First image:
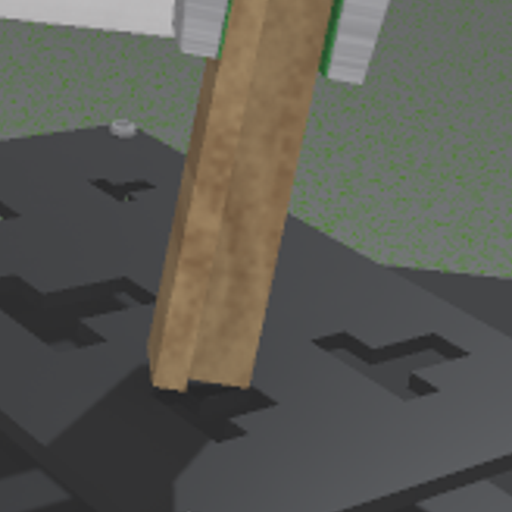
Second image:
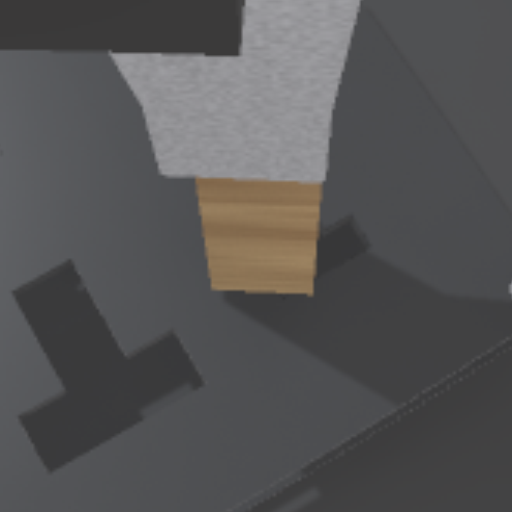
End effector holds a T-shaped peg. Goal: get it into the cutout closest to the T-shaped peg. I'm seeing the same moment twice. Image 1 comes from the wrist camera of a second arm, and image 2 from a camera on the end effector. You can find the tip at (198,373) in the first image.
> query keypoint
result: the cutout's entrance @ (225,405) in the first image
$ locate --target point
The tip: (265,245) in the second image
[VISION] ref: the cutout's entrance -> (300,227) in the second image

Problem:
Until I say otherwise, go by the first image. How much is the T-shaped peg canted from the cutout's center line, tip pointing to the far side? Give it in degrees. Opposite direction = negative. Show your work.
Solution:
Tip at (198,373)
50 mm back along its center line: (254,108)
If it were straight, that would be at (233,111)
The difference has a component of 7.3 px to the far side
At about 1.83 px/mm, that's 7.3 / 1.83 = 4.0 mm
Its top leans asin(4.0 / 50) = 5° that way, so its tip points to the near side
Final answer: -5
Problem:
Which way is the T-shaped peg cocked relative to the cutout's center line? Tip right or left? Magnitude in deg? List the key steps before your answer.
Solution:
Tip at (198,373)
50 mm back along its center line: (254,108)
If it were straight, that would be at (233,111)
The difference has a component of 20.1 px right
At about 5.73 px/mm, that's 20.1 / 5.73 = 3.5 mm
Its top leans asin(3.5 / 50) = 4° that way, so its tip points left
Final answer: Left, 4°
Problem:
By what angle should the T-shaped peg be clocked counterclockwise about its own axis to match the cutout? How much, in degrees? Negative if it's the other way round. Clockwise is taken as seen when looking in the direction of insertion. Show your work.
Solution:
Across its tip, its midline runs from (150,365) to (246,381)
Matched to the cutout, that would run from (160,378) to (235,368)
So it's rolled about 35° clockwise
Final answer: 35
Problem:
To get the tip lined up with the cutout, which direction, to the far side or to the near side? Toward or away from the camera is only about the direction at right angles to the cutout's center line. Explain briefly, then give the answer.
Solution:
The first image: tip at (198,373), cutout at (225,405)
The second image: tip at (265,245), cutout at (300,227)
Let g be the gap along the axis, d the offset away from the first image's camera, and s the offset to the right in the first image
s ≈ -5.5 mm
In the first image it looks 4.9 mm out along the axis: 0.89 g + 0.46 d = 4.9
In the second image it looks -5.4 mm across the axis (right is positive): -1.0 d - 0.05 s = -5.4
Solving: g = 2.6 mm, d = 5.7 mm
Final answer: Near side
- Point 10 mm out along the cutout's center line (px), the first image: (232,354)
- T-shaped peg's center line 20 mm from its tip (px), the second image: (263,197)
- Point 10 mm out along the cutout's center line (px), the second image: (305,209)
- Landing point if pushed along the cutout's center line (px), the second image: (264,249)
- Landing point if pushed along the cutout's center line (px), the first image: (196,386)
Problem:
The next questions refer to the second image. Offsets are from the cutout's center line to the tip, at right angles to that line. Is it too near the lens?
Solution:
Yes
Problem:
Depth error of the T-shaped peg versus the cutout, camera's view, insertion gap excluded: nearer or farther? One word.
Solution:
nearer
